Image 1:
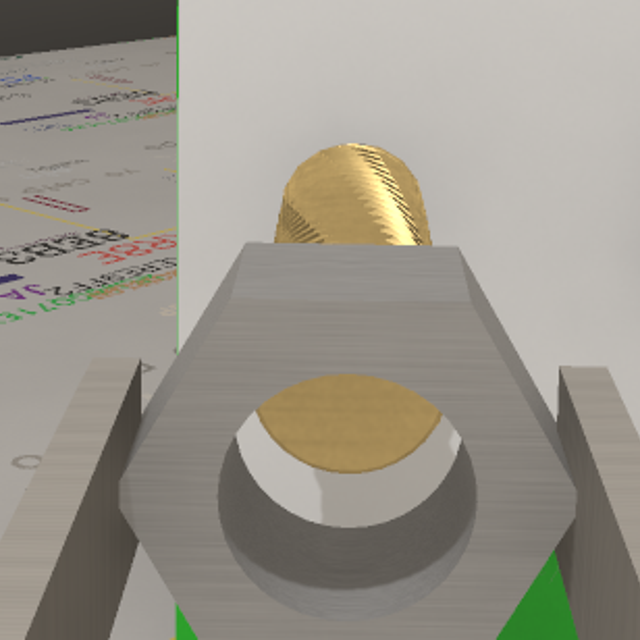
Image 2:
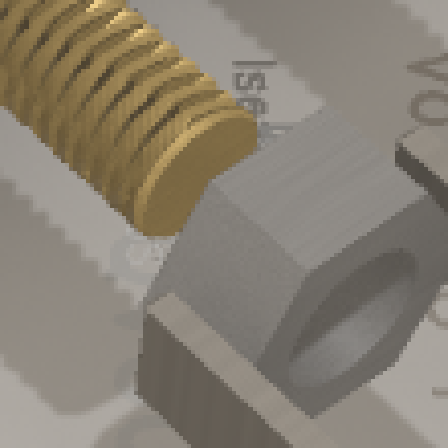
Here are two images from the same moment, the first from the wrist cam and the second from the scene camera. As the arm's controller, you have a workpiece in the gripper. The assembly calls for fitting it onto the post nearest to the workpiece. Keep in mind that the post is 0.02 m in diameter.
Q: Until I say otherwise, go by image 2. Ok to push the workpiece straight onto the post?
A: Yes. It's lined up and straight, so guide it straight on.
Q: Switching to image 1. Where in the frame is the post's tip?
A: (349, 379)
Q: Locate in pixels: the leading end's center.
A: (348, 419)
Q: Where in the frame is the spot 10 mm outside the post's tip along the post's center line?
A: (348, 418)
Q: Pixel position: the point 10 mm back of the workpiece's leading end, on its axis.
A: (347, 463)
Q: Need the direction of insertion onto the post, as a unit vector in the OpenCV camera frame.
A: [0.01, -0.13, 0.99]
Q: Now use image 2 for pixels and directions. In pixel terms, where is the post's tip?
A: (200, 177)
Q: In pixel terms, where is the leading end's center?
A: (255, 228)
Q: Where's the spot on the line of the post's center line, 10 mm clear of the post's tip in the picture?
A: (257, 229)
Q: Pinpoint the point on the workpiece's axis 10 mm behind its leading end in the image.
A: (313, 281)
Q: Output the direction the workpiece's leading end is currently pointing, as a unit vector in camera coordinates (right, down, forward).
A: [-0.64, -0.62, 0.45]
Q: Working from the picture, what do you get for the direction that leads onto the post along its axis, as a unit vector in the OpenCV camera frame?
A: [-0.64, -0.63, 0.45]
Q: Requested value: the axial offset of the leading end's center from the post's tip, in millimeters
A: 9.7
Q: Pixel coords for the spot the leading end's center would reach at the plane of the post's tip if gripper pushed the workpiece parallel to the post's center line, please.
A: (200, 178)
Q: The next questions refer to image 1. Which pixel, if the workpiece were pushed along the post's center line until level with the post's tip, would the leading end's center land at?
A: (349, 381)
